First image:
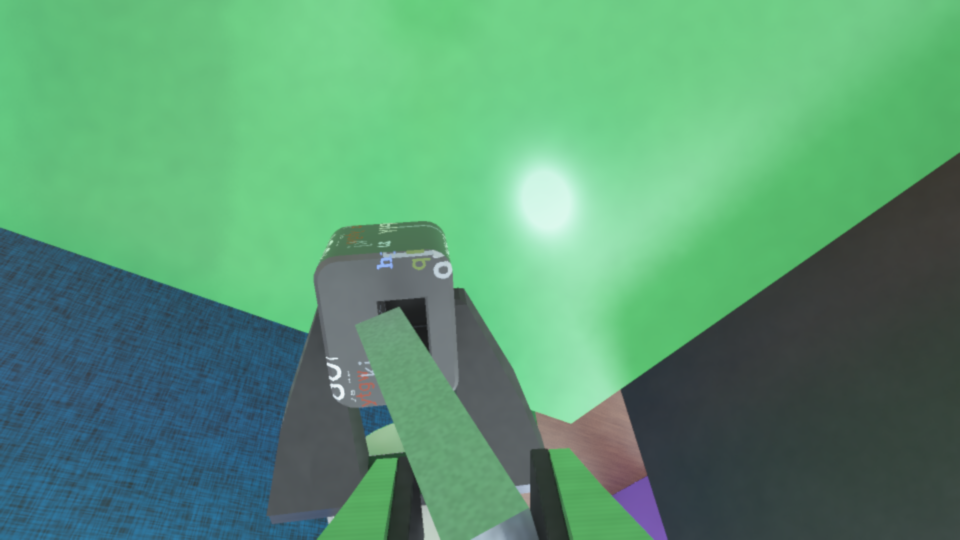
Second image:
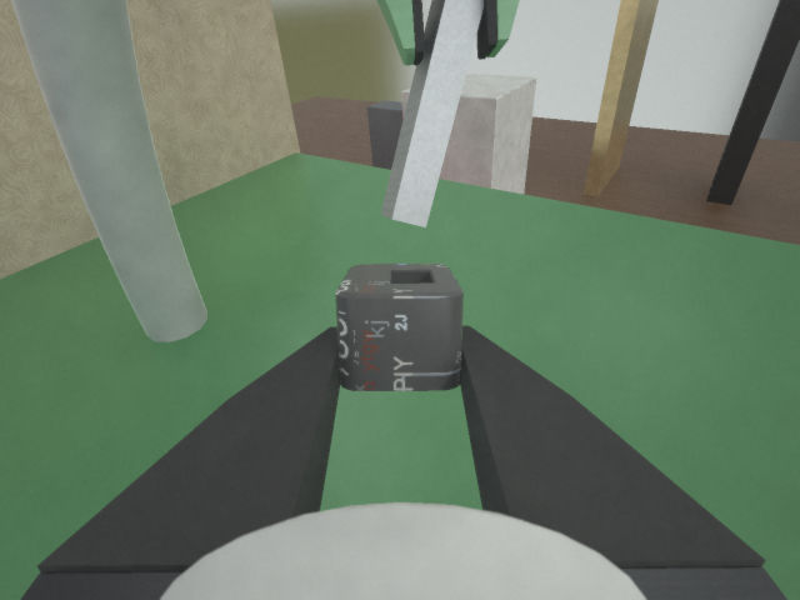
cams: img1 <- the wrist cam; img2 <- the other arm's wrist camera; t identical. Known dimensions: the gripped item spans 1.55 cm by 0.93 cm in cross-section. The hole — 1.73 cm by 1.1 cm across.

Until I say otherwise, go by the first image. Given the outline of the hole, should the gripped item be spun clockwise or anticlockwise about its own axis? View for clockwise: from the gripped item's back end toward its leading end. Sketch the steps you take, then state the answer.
Across its leading end, its midline runs from [367, 357] to [410, 339]
Matched to the hole, that would run from [366, 353] to [411, 343]
So it's rolled about 13° anticlockwise
Answer: Clockwise
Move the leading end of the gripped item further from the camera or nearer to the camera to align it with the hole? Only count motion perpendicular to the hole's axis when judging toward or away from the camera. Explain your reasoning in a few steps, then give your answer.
The first image: leading end at [389, 348], hole at [404, 333]
The second image: leading end at [402, 220], hole at [411, 276]
Let g be the gap along the axis, d the offset away from the first image's camera, and s the offset to the right in the first image
s ≈ -3.0 mm
In the first image it looks 2.9 mm out along the axis: 0.47 g + 0.88 d + 0.02 s = 2.9
In the second image it looks 15.1 mm out along the axis: 0.98 g - 0.2 d - 0.02 s = 15.1
Solving: g = 14.5 mm, d = -4.4 mm
Answer: Further
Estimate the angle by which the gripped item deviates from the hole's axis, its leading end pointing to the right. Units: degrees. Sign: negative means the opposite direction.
-14
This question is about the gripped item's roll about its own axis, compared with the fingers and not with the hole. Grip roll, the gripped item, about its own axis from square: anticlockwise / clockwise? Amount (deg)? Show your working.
Across its leading end, its midline runs from [367, 357] to [410, 339]
Square in the fingers, that would run from [366, 352] to [411, 343]
So it's rolled about 13° anticlockwise
Answer: Anticlockwise, 13°
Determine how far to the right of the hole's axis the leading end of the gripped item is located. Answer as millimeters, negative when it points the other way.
-3.0
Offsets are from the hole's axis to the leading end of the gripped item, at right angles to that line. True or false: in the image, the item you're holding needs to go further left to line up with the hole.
False
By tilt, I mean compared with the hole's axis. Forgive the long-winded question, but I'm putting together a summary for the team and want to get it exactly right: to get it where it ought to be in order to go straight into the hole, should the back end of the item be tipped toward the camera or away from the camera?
Away
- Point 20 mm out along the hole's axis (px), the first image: [403, 381]
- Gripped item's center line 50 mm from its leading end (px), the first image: [479, 528]
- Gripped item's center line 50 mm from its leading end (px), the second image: [451, 23]
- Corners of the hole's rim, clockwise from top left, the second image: [391, 270], [429, 269], [434, 282], [390, 283]
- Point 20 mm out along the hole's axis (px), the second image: [411, 200]
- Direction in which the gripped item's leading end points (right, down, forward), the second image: [-0.24, 0.95, 0.21]
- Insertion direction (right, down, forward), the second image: [0.01, 0.97, 0.25]
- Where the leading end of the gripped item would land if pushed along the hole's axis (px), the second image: [402, 272]
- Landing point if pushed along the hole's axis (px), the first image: [392, 316]
